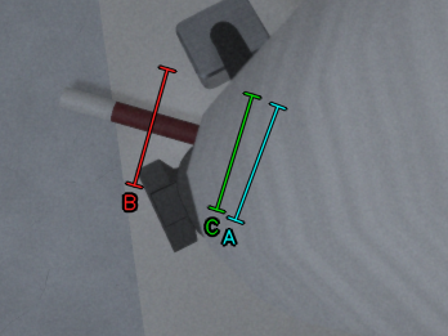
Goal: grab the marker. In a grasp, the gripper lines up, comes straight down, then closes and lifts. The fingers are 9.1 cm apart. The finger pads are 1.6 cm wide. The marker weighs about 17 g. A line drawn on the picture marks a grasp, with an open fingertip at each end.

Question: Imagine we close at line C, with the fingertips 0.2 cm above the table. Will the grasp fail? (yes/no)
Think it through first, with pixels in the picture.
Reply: Open fingertips: [216, 209] and [252, 95]
Way in: clear.
The fingers overlap it by 1.4 cm from their tips.
Width at the pads: 1.5 cm
Once gripped, the pads press on it head-on.
Weight: about 17 g
Center of mass: [151, 122], 6.7 cm horizontally from the middle of where it's gripped
The pads can hold that.
Answer: no
